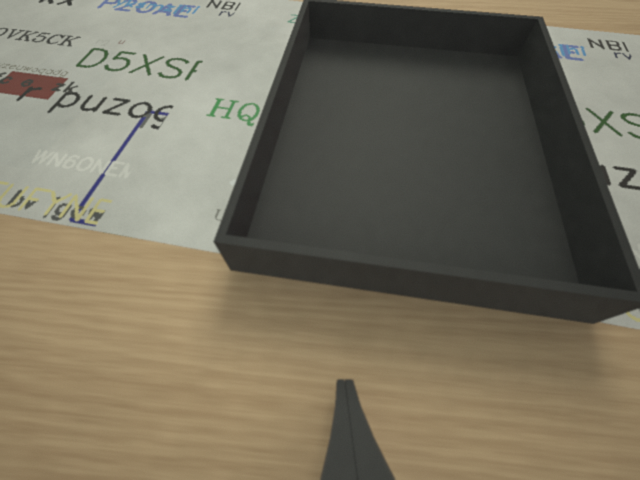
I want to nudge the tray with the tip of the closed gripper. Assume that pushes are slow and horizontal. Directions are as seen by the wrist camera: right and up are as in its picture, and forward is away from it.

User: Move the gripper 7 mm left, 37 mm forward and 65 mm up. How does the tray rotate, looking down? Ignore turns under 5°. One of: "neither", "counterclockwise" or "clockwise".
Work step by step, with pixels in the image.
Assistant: The push goes from [344, 386] to [325, 224].
In the image, it goes mostly up.
The center of mass is at [410, 130]. Projected to the push's height, it's at [409, 134].
The push's line passes left of the center of mass.
Pushing up, left of the center of mass, turns it clockwise.
Answer: clockwise
